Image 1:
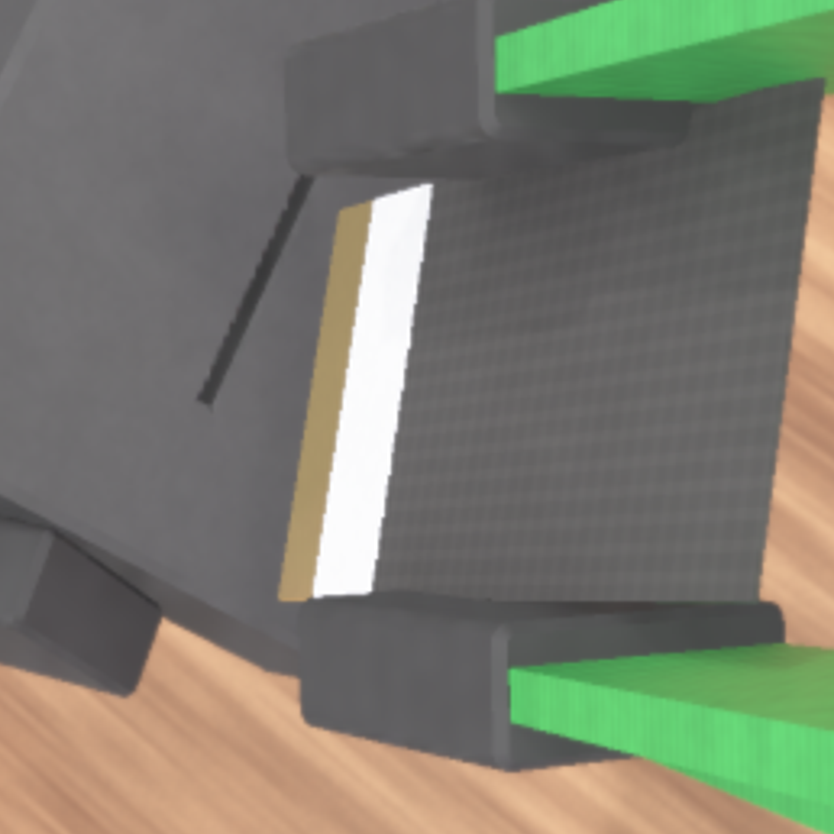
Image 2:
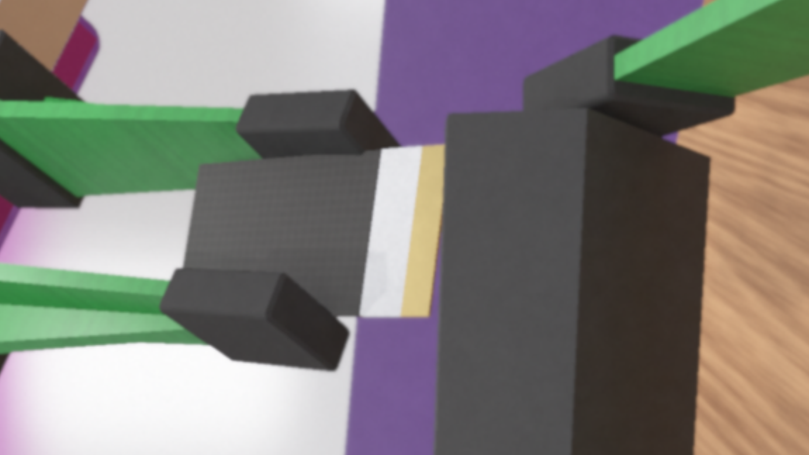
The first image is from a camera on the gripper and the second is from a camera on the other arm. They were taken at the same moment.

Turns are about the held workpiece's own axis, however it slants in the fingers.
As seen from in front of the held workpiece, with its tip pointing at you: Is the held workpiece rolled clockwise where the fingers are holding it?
No

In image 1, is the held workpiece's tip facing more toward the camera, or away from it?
Away

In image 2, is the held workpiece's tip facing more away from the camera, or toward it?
Toward
